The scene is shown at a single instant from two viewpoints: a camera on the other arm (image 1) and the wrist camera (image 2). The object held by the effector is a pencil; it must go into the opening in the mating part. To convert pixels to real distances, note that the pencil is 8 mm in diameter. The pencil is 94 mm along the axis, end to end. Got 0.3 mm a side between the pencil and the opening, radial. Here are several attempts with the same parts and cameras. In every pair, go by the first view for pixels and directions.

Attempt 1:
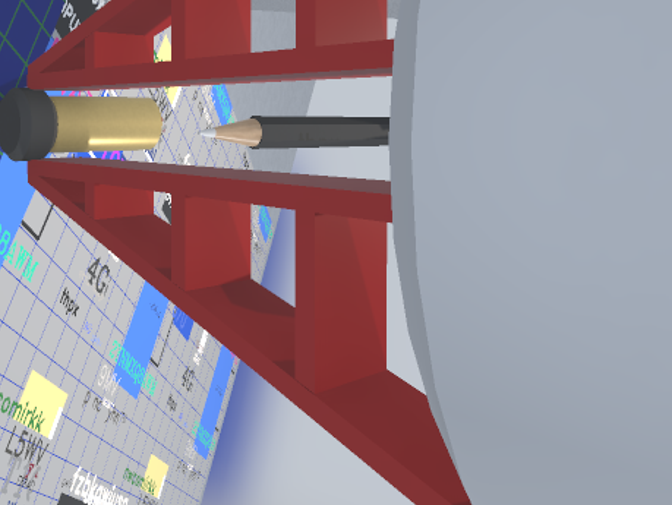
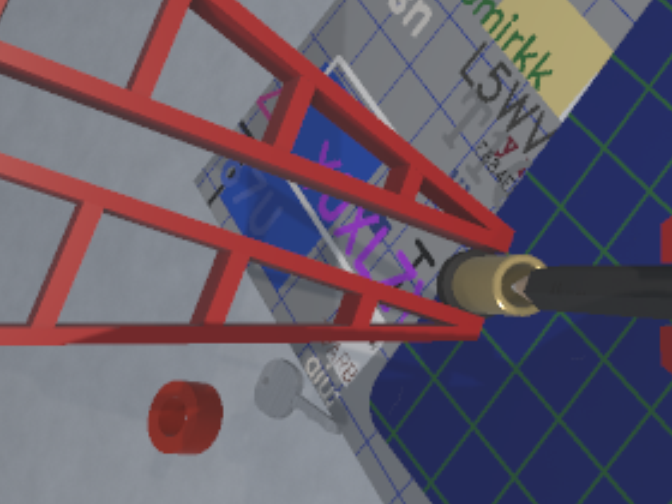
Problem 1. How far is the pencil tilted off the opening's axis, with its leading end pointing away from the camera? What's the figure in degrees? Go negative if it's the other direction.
0
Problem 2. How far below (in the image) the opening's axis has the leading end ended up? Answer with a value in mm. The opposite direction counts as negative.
2
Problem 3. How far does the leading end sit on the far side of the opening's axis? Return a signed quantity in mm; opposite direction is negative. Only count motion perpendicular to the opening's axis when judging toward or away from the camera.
-5
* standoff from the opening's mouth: 11 mm

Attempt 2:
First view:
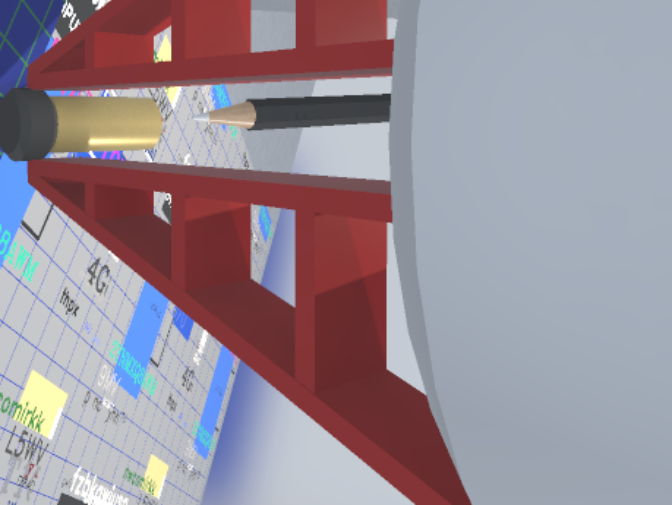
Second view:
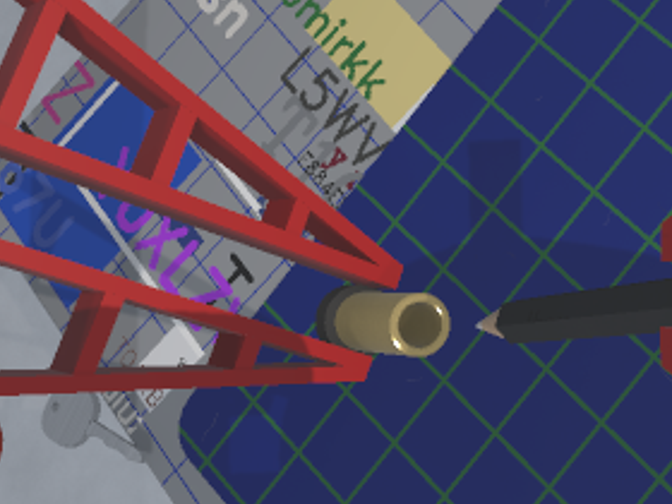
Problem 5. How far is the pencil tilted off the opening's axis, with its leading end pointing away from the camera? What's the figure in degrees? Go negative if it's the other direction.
6
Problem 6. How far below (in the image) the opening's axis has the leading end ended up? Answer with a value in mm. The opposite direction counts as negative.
-1
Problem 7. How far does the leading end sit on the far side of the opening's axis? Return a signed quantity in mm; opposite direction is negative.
3
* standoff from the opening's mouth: 16 mm

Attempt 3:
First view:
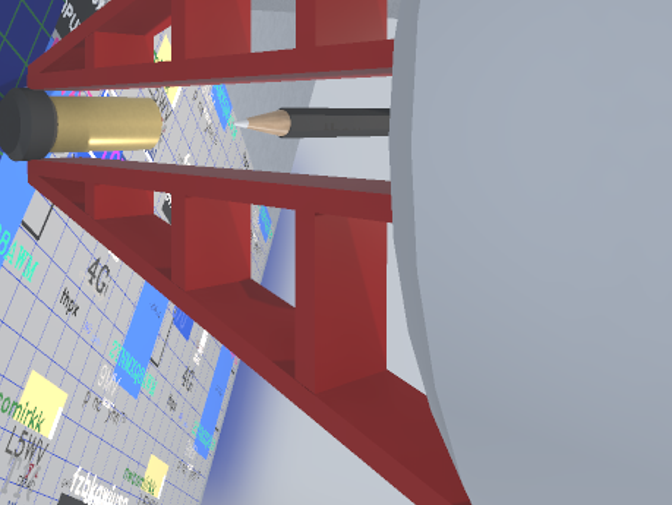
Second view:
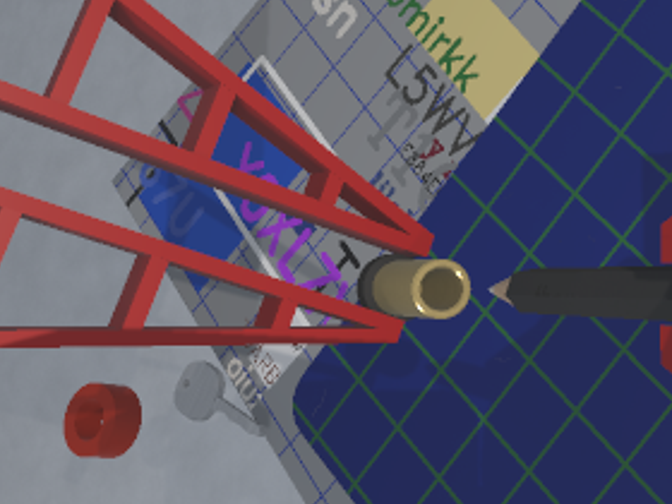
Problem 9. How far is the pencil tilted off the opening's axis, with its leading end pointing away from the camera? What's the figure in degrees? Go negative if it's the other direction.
0
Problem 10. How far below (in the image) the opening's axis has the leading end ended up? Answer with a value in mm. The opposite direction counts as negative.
0
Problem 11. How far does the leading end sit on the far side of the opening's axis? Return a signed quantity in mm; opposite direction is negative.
0
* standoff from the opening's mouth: 26 mm
